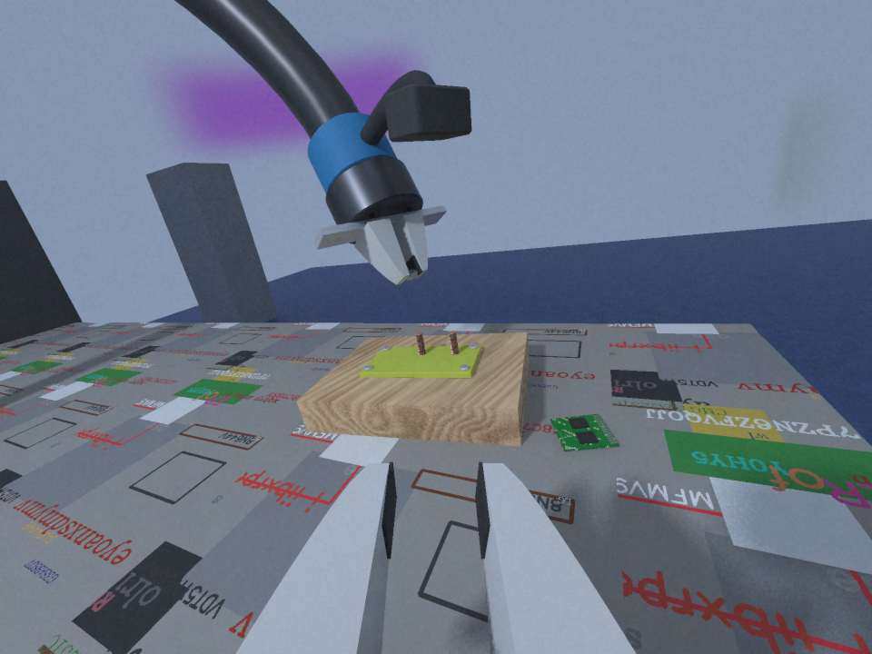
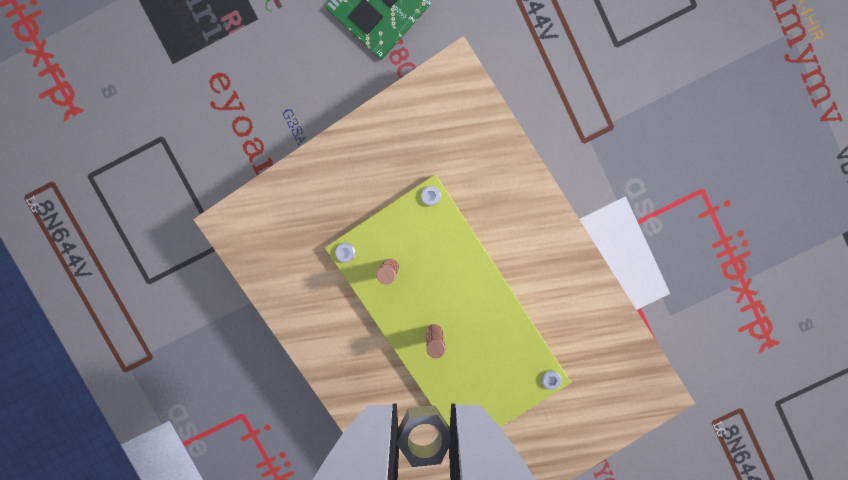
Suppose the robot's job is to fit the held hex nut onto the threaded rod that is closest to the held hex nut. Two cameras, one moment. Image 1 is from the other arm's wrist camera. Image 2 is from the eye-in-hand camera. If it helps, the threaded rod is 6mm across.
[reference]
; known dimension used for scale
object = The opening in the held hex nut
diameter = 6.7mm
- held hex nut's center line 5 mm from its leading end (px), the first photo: (410, 271)
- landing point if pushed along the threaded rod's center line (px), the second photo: (423, 354)
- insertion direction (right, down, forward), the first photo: [0.15, 0.93, 0.34]
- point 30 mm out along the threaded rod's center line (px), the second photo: (439, 392)
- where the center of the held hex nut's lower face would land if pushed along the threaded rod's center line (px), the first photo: (421, 331)
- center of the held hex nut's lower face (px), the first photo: (411, 277)
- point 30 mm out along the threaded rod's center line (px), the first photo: (412, 297)
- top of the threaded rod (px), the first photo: (418, 333)
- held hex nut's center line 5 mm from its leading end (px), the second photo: (424, 440)
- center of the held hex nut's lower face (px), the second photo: (423, 429)
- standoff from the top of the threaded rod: 44.2 mm
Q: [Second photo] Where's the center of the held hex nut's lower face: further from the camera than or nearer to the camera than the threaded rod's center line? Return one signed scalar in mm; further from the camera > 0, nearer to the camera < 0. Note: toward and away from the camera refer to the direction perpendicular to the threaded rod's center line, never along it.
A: 1.3
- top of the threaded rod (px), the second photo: (435, 349)
